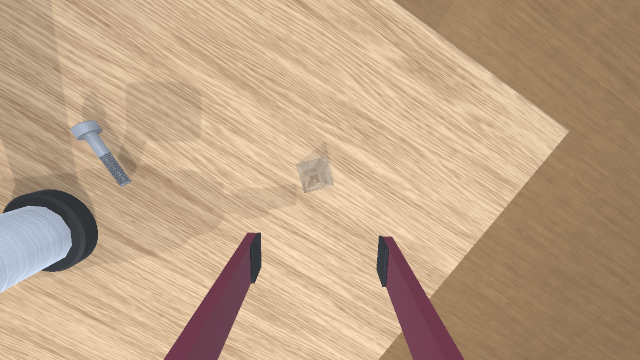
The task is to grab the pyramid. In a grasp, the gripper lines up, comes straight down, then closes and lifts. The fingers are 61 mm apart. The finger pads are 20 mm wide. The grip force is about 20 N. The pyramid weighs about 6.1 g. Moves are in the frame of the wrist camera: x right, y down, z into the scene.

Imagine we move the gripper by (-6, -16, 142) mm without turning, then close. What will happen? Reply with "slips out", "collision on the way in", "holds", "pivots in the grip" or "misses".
misses
